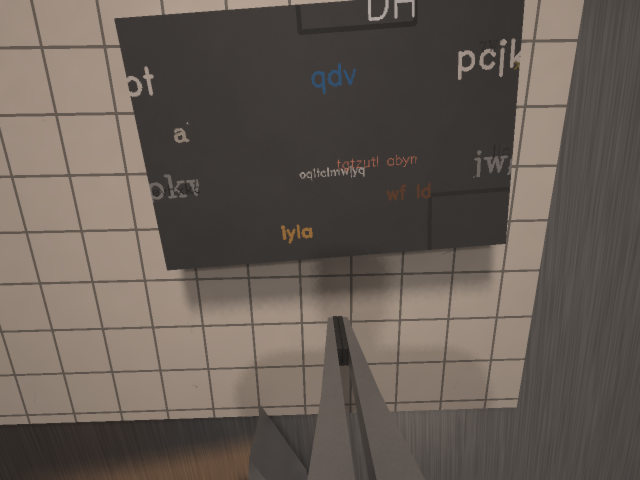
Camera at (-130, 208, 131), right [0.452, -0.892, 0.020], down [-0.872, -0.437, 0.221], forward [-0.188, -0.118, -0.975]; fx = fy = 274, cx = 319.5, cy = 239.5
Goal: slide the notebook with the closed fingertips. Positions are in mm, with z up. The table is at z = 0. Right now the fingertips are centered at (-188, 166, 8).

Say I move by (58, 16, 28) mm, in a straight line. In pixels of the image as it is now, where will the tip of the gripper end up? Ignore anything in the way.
(380, 212)

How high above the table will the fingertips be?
36 mm

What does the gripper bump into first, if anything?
Nothing
